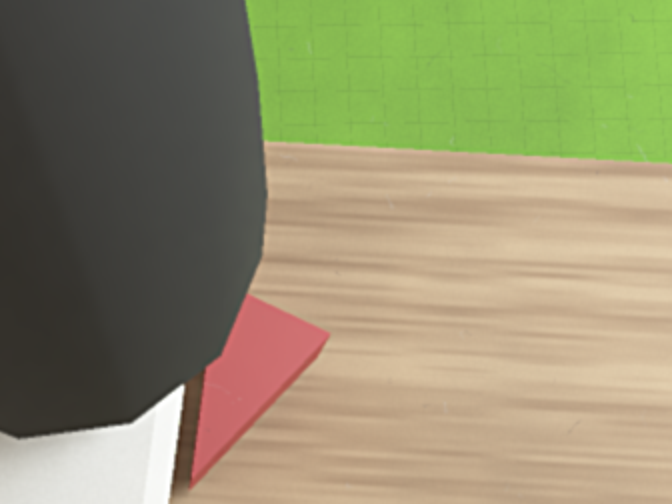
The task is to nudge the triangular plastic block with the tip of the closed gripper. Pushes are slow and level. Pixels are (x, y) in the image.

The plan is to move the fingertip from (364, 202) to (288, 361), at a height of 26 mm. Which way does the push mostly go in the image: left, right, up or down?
down

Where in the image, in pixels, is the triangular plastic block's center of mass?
(243, 374)

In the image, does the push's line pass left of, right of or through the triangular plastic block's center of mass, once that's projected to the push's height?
Right of it

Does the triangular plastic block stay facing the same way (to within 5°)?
No.
